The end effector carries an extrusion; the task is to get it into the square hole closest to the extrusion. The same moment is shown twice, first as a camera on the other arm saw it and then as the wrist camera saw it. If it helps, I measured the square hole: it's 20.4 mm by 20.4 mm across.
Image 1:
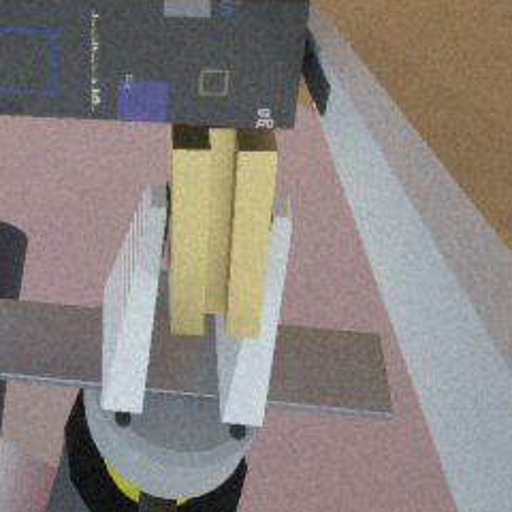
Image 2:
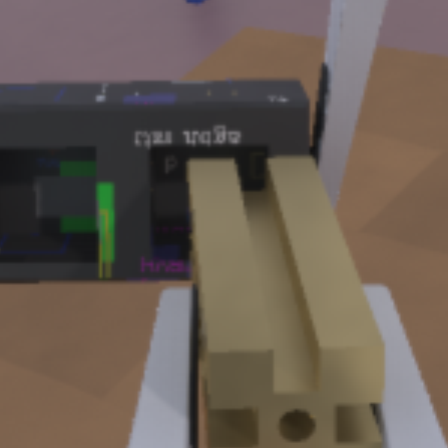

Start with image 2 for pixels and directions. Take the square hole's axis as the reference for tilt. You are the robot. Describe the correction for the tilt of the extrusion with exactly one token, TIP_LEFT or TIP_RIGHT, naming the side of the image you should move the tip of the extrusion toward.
TIP_RIGHT
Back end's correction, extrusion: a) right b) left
b
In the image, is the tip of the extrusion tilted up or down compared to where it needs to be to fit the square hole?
up
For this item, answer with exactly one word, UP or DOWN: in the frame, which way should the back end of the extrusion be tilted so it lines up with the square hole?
UP
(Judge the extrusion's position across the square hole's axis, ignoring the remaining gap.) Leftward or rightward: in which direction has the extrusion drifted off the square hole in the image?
Rightward
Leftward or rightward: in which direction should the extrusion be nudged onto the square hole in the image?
Leftward
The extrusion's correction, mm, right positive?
-7 mm
